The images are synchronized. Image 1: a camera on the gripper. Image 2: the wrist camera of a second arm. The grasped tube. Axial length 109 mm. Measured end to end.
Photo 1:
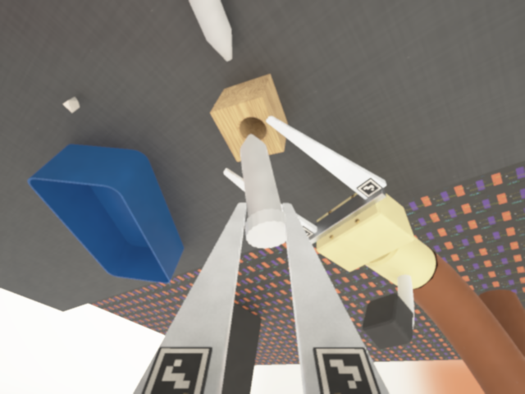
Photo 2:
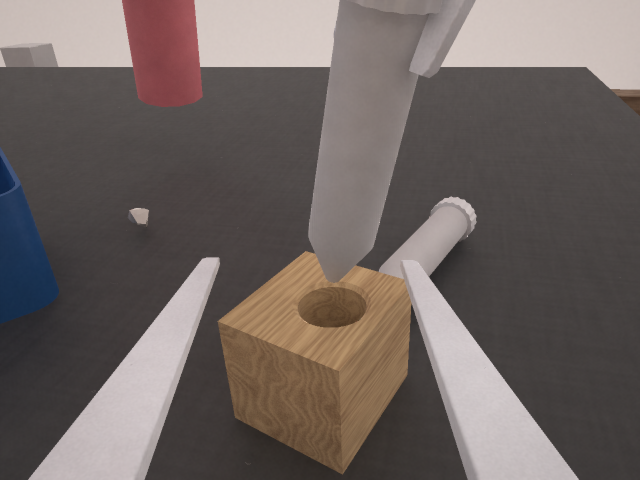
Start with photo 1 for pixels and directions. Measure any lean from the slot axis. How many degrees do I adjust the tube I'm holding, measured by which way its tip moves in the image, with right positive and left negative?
16°

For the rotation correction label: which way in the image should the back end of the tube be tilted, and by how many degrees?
Left, 16°

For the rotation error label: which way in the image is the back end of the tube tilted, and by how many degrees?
Right, 16°

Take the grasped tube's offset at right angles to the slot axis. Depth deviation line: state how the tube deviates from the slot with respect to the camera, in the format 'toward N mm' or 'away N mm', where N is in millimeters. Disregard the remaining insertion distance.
toward 0.8 mm

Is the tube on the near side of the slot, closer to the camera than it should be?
Yes

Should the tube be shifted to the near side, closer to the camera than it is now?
No
